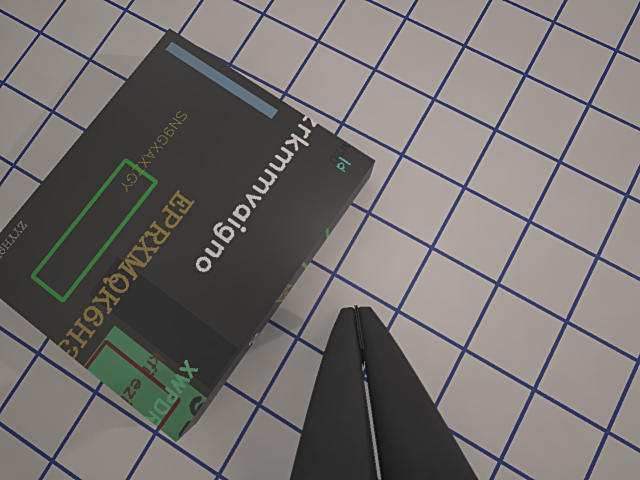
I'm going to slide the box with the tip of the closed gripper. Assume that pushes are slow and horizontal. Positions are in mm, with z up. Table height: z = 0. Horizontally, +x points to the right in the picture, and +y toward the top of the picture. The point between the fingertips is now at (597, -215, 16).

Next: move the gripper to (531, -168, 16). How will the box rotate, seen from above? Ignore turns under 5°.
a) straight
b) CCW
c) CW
b
